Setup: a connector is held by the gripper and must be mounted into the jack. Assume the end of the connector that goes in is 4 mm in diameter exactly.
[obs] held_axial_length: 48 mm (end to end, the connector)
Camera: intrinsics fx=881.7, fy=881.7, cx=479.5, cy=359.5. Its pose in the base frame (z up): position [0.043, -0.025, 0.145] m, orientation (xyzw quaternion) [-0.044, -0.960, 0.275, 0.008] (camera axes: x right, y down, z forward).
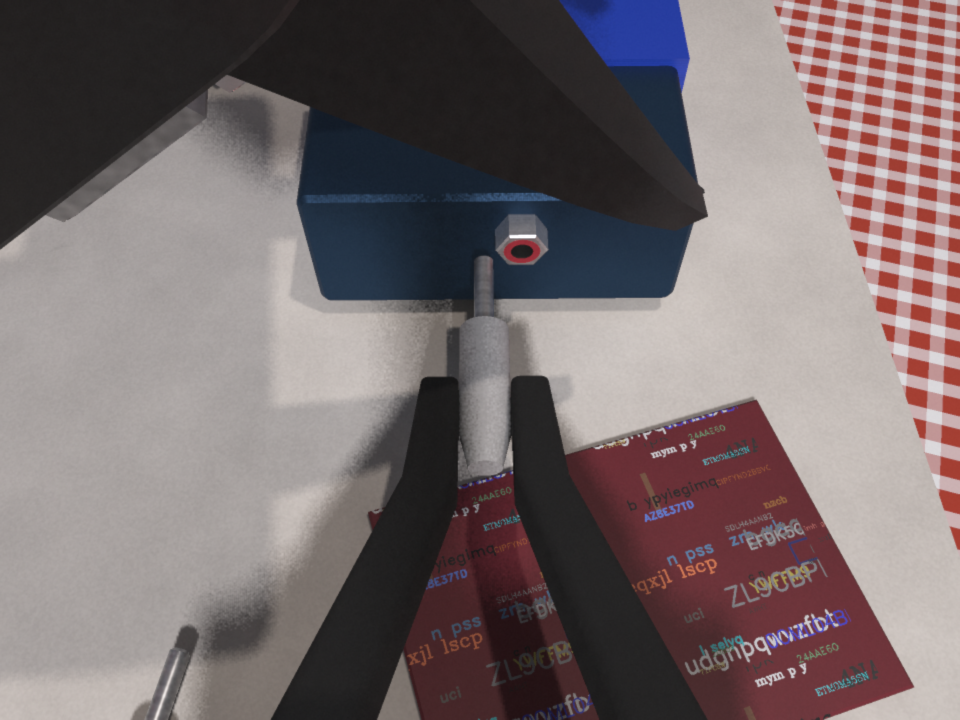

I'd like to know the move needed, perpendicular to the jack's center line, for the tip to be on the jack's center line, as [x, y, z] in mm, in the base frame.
[-8.1, 0.7, 0.7]

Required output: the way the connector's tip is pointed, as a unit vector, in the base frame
[-0.08, -1.00, 0.00]

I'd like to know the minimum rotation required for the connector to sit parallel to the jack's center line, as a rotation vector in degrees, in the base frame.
[0, 0, 0]

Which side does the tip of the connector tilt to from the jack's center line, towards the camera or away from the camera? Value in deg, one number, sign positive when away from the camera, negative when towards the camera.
0.0

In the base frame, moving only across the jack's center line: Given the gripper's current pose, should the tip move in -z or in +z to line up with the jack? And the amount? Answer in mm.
+z, 0.7 mm
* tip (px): [483, 259]
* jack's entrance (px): [522, 251]
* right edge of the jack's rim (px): [533, 251]
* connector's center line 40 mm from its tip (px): [485, 427]
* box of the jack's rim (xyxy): [510, 244, 533, 258]
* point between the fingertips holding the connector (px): [484, 397]
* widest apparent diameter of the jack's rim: 23 px
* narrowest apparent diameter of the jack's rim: 14 px
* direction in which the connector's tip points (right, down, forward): [0.00, -0.85, 0.53]
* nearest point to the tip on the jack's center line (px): [522, 257]
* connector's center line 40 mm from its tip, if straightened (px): [485, 427]
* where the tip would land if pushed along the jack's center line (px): [483, 253]
